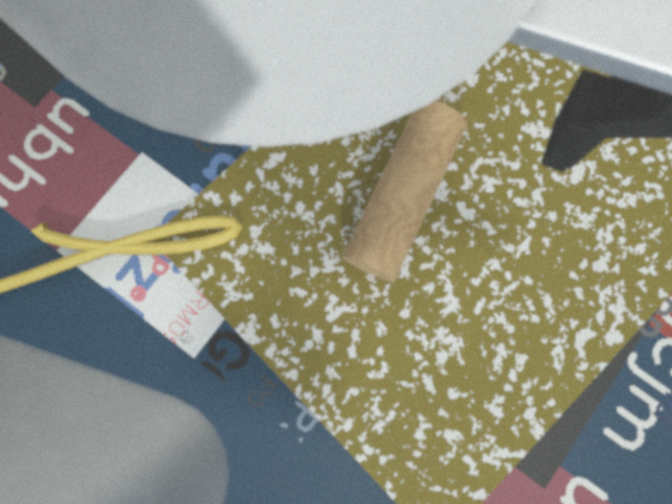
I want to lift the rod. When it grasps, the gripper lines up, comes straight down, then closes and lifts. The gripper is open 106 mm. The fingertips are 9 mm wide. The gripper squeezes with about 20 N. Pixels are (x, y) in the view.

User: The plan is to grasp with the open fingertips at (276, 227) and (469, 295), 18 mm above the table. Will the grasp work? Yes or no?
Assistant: Yes
